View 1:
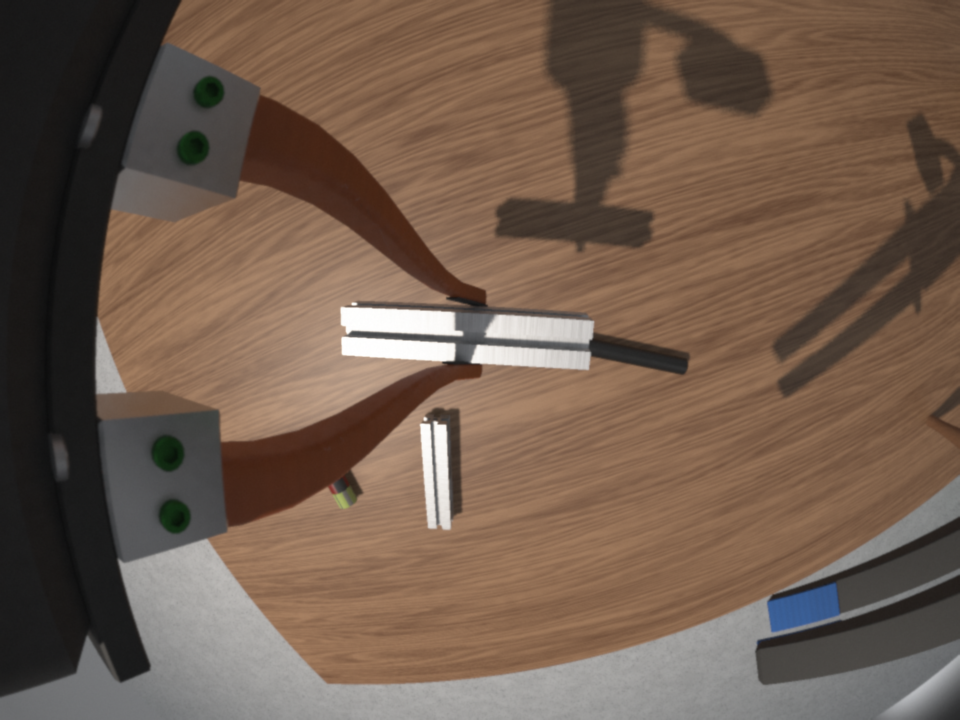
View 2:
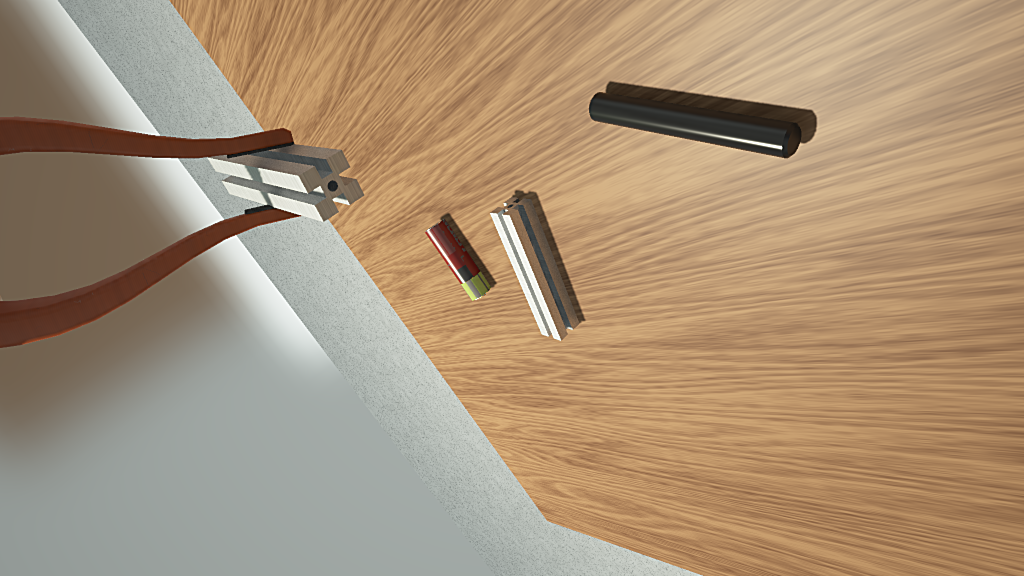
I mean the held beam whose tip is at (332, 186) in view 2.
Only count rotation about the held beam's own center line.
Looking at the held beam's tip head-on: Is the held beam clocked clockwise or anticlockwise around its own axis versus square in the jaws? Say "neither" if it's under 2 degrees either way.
Anticlockwise
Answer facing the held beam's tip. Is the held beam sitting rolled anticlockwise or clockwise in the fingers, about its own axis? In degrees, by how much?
Anticlockwise, 14.0 degrees
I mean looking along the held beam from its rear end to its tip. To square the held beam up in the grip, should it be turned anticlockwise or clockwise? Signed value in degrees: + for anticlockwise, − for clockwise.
+14.0
